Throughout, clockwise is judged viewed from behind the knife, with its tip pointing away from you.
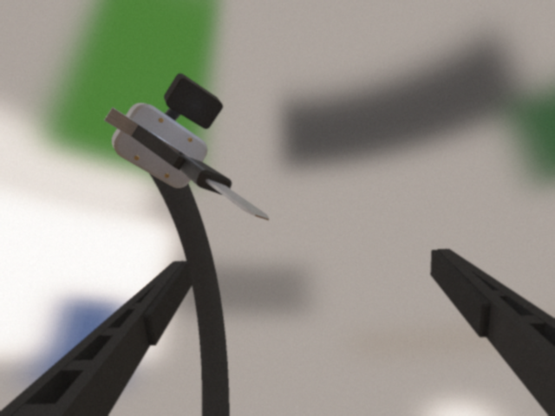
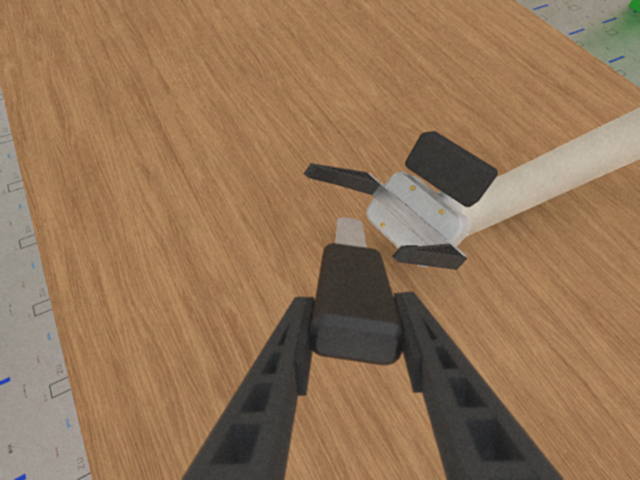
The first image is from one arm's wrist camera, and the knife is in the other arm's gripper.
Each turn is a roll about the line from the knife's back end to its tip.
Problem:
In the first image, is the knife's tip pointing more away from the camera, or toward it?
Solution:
Toward
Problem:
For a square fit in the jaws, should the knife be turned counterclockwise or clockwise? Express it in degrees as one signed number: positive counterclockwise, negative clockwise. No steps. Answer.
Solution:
12
